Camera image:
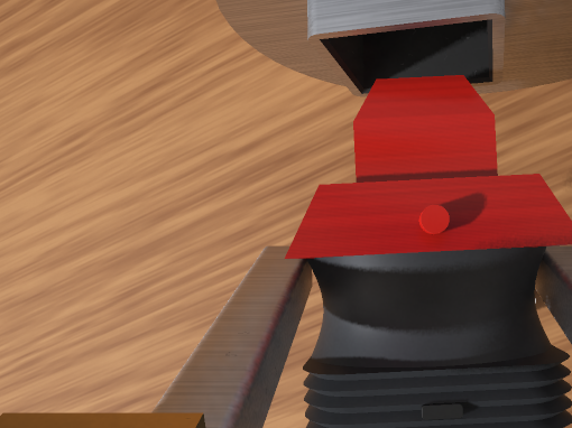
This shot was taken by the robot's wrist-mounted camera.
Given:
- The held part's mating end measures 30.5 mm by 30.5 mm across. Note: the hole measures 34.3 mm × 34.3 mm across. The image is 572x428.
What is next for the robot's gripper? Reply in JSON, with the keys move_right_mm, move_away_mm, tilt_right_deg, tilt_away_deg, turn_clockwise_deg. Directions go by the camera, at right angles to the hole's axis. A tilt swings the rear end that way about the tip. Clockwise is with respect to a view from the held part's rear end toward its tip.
{"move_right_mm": -0.2, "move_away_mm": -2.2, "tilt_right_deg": -1, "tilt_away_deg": -1, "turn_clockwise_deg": -12}

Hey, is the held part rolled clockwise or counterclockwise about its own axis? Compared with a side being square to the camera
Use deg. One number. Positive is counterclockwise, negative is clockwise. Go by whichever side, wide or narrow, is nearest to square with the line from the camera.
-4.1

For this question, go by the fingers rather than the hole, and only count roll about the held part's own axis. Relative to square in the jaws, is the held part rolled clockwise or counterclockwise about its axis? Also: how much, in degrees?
0.1° clockwise
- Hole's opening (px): (415, 62)
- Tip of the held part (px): (417, 91)
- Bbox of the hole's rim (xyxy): [325, 22, 489, 92]
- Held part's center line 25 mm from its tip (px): (422, 192)
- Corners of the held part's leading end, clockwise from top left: (376, 79), (463, 74), (452, 101), (378, 104)
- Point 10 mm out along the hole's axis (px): (417, 104)
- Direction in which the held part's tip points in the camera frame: [-0.05, -1.00, 0.01]
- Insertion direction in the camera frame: [-0.02, -1.00, 0.03]
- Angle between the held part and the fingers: 69.8°
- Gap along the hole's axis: 6.1 mm
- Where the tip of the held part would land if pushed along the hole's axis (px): (416, 66)
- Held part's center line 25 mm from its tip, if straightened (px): (420, 192)
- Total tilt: 1.8°
